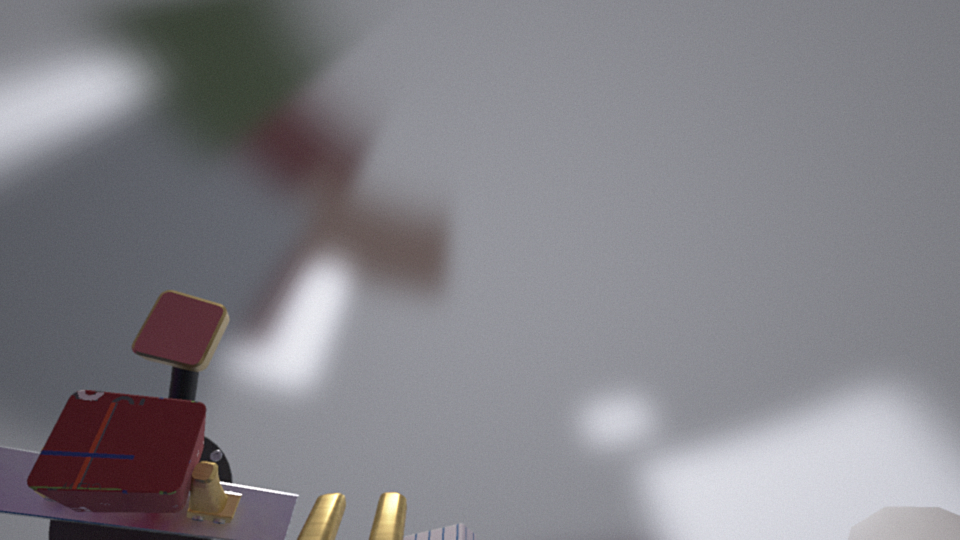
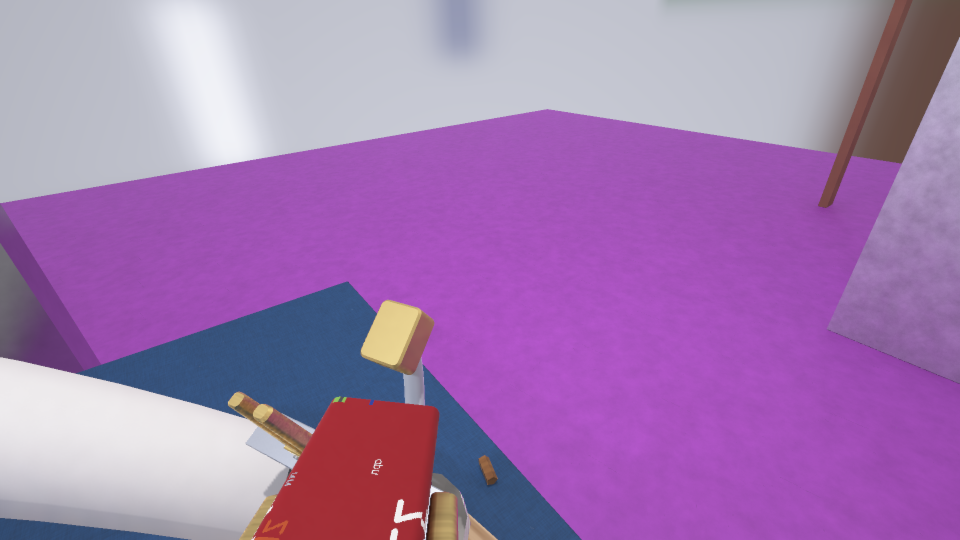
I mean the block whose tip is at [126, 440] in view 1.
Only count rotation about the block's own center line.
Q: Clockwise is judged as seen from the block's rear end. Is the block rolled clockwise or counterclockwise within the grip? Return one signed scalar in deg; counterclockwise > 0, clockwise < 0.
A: -7
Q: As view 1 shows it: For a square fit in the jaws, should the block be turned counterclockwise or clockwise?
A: Clockwise
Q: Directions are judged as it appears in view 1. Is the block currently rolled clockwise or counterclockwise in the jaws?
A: Counterclockwise
